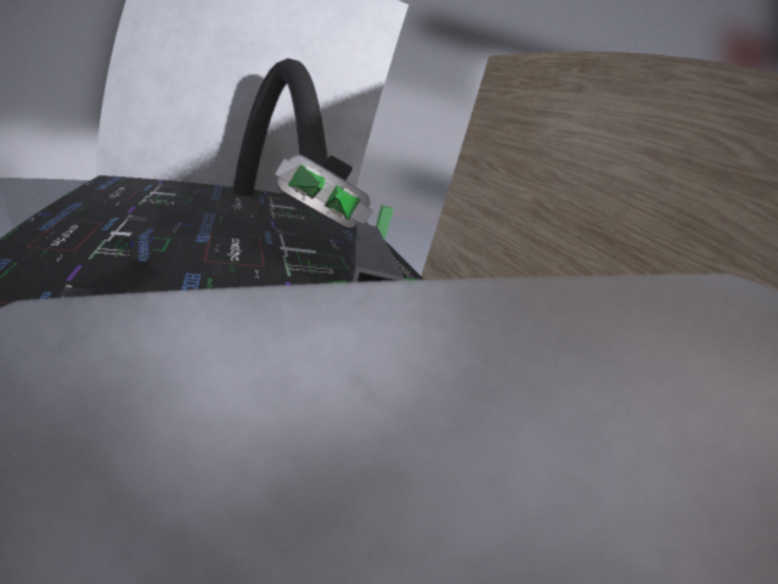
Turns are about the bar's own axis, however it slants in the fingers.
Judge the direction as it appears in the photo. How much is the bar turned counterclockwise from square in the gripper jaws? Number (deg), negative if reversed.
-16

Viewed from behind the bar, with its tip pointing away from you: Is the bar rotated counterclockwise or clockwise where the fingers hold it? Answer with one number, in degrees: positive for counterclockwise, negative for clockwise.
-16

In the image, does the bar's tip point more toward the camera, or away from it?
away

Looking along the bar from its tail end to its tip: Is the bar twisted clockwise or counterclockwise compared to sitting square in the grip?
clockwise

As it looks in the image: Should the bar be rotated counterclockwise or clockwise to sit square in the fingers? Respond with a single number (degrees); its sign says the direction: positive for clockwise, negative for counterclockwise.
-16
